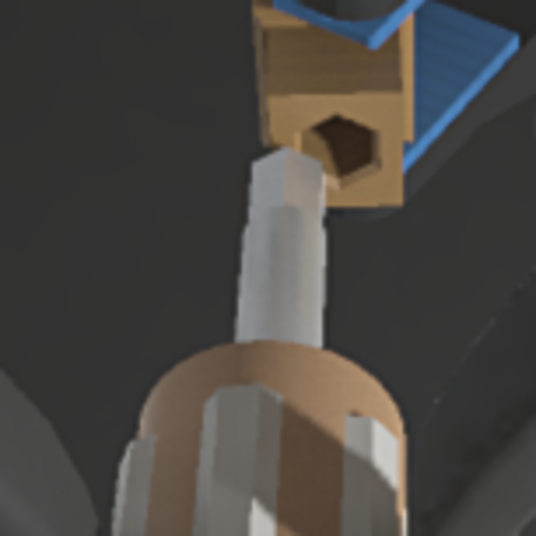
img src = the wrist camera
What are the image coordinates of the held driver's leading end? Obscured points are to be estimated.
[289, 176]

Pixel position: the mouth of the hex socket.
[337, 152]

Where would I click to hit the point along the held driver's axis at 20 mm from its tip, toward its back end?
[280, 305]

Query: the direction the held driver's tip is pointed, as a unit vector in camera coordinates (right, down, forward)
[0.00, -0.77, 0.64]

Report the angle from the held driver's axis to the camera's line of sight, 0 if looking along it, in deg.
37

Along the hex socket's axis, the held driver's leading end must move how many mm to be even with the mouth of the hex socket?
2.4 mm

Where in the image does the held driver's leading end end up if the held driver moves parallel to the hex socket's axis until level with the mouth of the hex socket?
[288, 160]

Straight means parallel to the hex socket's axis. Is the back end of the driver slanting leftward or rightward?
It slants leftward.

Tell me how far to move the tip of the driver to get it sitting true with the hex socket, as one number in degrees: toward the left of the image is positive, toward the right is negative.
3°

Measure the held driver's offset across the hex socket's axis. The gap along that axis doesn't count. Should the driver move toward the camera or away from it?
toward

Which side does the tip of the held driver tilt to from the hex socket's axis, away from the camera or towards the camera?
away

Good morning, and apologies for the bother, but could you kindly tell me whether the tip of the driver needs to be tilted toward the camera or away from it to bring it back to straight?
Toward
